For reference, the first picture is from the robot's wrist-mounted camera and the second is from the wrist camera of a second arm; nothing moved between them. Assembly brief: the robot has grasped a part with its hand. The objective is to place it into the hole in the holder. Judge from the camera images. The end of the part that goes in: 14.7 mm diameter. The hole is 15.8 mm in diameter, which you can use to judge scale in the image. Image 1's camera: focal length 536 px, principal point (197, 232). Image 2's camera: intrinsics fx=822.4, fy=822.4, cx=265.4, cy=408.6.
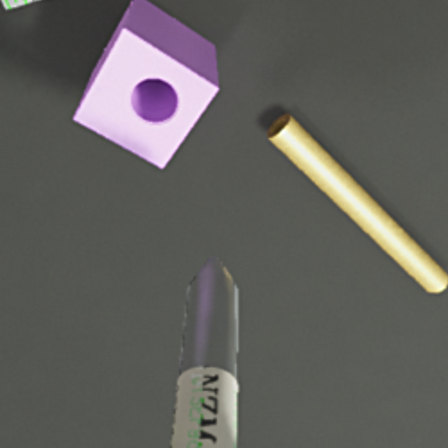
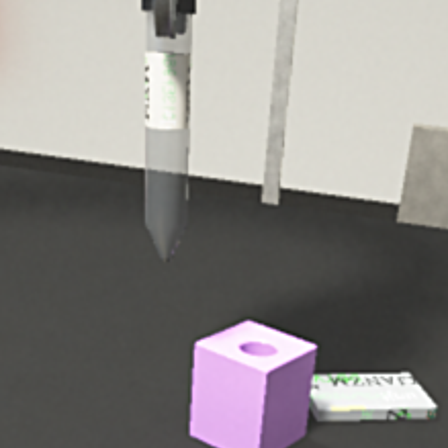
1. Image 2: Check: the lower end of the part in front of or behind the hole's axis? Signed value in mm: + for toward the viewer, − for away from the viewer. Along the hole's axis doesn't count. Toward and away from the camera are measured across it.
+16.4
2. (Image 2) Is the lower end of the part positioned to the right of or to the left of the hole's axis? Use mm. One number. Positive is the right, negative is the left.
-37.5
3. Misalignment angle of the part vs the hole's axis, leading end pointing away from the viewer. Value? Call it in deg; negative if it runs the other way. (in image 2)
-4
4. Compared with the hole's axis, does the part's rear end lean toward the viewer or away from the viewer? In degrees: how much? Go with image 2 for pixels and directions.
away, 4°
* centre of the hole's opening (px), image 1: (154, 101)
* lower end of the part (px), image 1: (214, 260)
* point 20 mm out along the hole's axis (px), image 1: (149, 128)
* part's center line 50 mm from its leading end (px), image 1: (206, 399)
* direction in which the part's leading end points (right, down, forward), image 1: [0.06, -0.63, 0.77]
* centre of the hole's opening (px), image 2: (258, 347)
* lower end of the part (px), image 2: (165, 260)
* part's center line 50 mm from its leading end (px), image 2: (167, 113)
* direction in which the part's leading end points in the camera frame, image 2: [-0.06, 0.91, 0.41]
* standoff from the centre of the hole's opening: 38.9 mm
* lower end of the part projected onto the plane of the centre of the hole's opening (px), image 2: (162, 358)
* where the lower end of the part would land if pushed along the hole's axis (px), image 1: (211, 192)
